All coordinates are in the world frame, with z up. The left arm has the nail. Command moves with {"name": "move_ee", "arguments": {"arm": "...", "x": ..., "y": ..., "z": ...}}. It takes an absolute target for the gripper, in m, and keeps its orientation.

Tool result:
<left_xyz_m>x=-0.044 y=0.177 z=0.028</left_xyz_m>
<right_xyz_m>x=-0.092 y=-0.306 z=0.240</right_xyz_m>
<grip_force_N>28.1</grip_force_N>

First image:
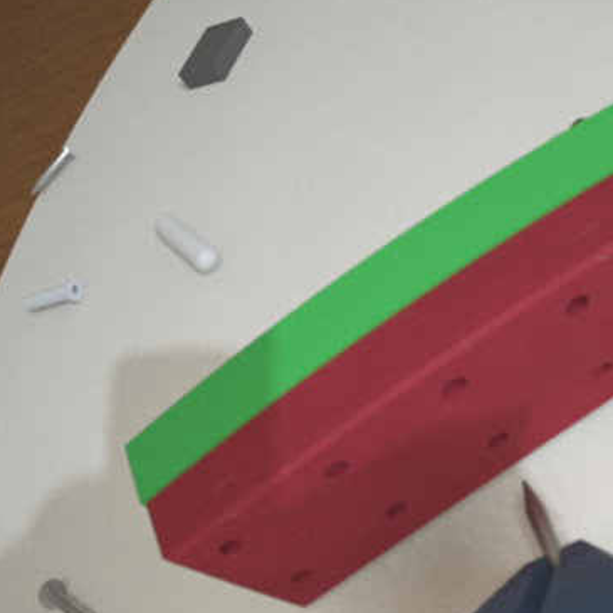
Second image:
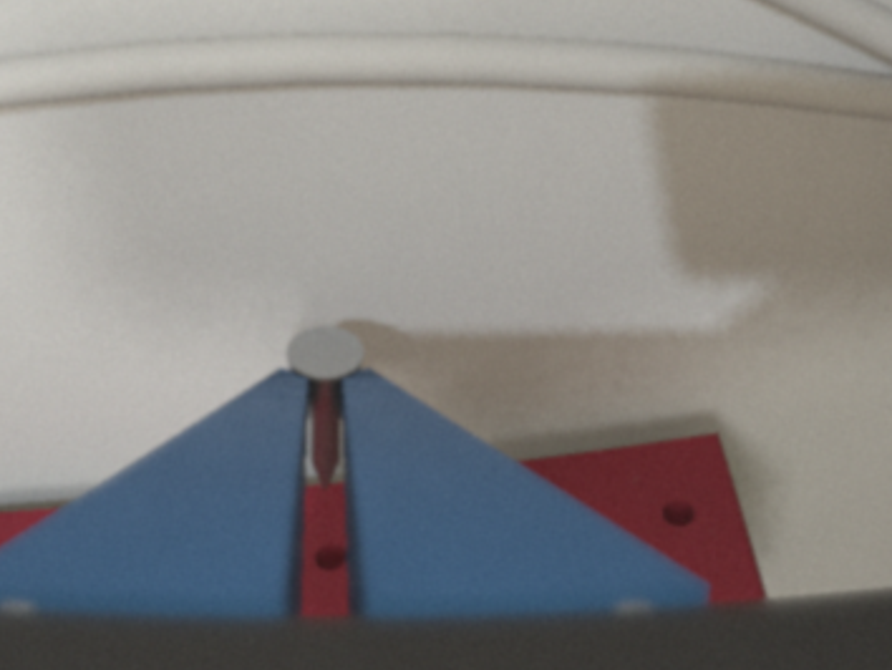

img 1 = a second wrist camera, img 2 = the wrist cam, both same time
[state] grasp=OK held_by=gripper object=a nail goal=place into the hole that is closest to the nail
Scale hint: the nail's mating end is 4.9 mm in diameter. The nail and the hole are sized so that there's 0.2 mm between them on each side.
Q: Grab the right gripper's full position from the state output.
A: x=-0.092 y=-0.306 z=0.240
